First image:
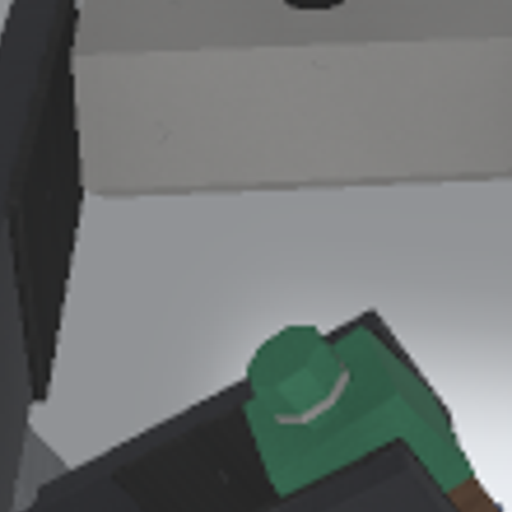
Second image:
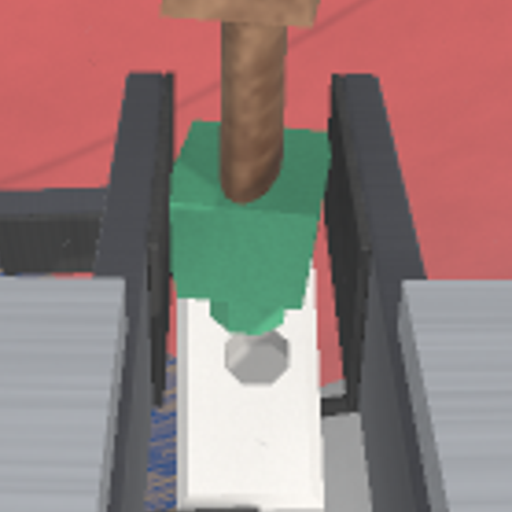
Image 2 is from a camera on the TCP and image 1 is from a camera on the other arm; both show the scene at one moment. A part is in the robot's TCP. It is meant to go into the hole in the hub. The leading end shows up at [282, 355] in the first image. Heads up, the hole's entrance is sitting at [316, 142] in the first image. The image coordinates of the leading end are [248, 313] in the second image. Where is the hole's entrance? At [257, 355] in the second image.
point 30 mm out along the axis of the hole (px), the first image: [318, 380]
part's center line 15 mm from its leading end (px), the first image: [349, 439]
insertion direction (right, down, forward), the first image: [-0.02, -0.91, -0.42]
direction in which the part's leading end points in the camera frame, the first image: [-0.53, -0.73, -0.43]
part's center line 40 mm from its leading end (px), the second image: [254, 28]
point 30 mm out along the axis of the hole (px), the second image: [251, 271]
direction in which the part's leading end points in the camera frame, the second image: [-0.02, 0.85, 0.52]
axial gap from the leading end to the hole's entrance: 26.0 mm
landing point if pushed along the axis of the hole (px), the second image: [254, 381]
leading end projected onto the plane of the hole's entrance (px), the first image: [276, 146]
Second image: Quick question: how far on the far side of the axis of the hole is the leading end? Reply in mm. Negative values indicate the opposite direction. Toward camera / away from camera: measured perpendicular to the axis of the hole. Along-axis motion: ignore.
-4.1
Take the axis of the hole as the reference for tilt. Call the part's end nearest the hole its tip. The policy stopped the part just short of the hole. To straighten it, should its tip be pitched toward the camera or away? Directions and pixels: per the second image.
Its tip should be pitched away from the camera.
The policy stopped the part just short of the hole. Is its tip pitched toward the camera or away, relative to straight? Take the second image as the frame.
Its tip is pitched toward the camera.
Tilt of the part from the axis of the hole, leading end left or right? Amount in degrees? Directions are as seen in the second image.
left, 4.5°
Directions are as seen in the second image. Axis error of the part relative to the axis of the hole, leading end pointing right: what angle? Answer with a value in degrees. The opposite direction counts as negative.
-4.5
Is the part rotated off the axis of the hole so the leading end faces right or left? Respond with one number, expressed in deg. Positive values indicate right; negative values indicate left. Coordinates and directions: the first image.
-30.5
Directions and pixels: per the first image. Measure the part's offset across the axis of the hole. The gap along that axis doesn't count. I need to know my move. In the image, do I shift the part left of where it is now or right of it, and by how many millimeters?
Right of it, 4.1 mm
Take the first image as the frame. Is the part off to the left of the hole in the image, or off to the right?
It's off to the left.
